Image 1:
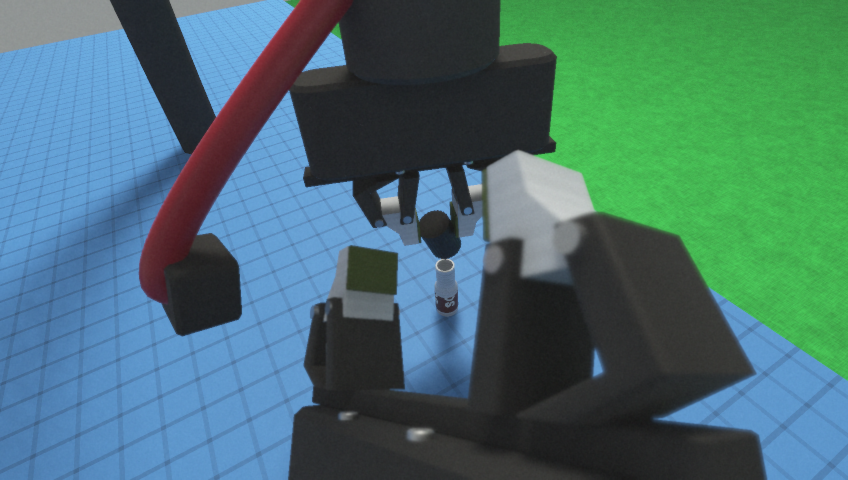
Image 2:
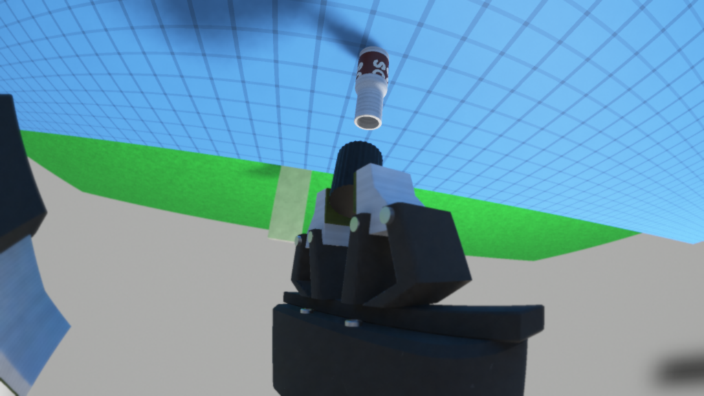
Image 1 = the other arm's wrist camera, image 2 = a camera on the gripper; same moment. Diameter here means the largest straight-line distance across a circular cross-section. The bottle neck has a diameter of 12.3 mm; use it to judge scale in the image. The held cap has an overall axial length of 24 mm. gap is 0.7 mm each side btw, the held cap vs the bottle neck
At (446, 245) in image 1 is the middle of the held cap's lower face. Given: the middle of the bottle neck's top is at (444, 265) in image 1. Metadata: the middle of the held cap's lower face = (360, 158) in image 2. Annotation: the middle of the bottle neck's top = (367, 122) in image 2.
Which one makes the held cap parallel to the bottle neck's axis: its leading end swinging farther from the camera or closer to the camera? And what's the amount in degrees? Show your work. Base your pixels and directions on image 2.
Leading end at (360, 158)
10 mm back along its center line: (358, 175)
If it were straight, that would be at (357, 180)
The difference has a component of 3.7 px closer to the camera
At about 0.98 px/mm, that's 3.7 / 0.98 = 3.8 mm
Its back end leans asin(3.8 / 10) = 22° that way, so its leading end points farther from the camera
Answer: Closer, 22°
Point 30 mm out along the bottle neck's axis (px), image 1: (443, 229)
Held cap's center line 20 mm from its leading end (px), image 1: (435, 228)
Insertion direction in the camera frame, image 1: [0.07, 0.74, 0.67]
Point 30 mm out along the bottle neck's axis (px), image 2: (361, 185)
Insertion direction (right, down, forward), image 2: [0.10, -0.94, 0.33]
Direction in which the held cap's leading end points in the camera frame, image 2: [0.09, -0.75, 0.66]
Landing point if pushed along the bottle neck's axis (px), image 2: (363, 123)
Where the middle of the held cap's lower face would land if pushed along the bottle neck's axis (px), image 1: (447, 266)
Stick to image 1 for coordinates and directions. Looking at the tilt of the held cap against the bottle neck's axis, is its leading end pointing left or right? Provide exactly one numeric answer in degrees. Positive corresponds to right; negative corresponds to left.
17
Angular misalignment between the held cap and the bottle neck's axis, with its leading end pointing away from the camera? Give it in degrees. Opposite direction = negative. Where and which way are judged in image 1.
15
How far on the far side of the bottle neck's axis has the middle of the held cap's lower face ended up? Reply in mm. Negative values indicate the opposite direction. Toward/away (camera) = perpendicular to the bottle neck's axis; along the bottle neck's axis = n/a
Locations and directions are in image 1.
-1.0
